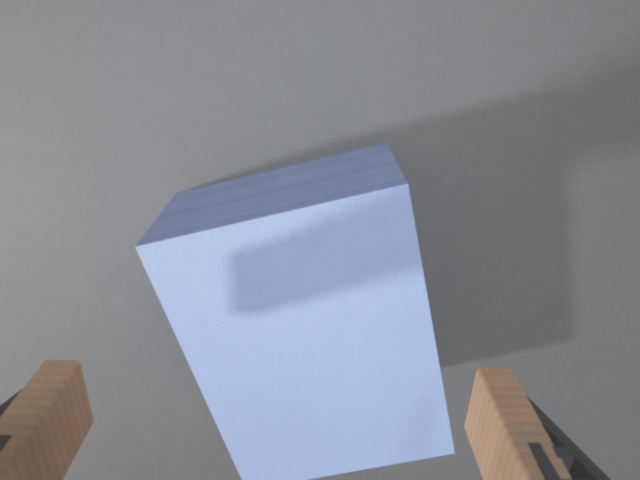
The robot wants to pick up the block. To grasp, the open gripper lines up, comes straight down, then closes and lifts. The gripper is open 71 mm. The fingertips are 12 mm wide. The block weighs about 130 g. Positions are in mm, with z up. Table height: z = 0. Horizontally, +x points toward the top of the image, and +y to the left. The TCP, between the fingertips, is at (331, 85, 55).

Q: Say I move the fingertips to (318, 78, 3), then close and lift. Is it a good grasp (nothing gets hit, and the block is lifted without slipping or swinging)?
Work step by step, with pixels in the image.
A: Open fingertips: (195, 299) and (435, 304)
Their height above the table: 3 mm
Way in: clear.
The fingers overlap it by 30 mm from their tips.
Width at the pads: 63 mm
Once gripped, the pads press on it about 15° from head-on.
Weight: about 130 g
Center of mass: (314, 322), 2 mm horizontally from the middle of where it's gripped
The pads can hold that.
Answer: Yes

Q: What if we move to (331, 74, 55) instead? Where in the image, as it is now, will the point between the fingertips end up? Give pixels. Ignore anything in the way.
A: (338, 393)
